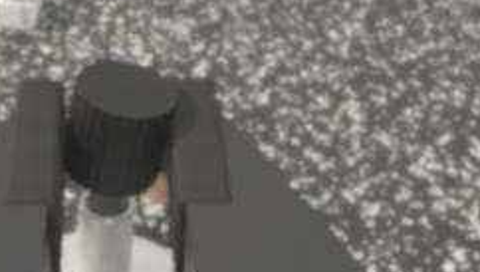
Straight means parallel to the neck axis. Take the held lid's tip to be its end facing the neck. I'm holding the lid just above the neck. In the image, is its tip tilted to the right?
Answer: No
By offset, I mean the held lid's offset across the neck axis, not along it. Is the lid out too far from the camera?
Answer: No
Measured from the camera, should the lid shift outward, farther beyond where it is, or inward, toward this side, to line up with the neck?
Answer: Outward
